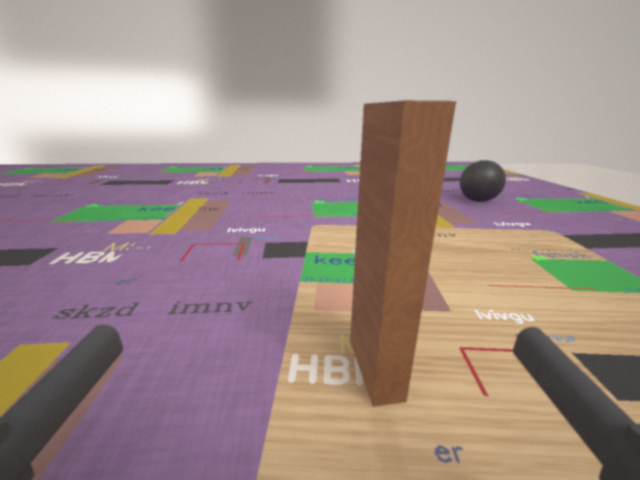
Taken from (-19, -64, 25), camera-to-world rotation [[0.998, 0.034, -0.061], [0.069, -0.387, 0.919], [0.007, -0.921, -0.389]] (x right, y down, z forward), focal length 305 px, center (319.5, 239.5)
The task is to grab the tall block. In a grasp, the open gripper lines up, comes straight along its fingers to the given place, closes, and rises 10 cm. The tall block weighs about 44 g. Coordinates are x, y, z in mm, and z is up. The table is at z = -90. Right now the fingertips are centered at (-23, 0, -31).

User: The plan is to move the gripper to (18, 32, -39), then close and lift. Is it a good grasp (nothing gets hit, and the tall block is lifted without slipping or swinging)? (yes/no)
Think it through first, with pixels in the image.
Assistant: Open fingertips: (296, 301) and (579, 303)
Their height above the table: 51 mm
Way in: clear.
The fingers overlap it by 3 mm from their tips.
They only catch its edge, so the first finger pushes it aside.
Answer: no
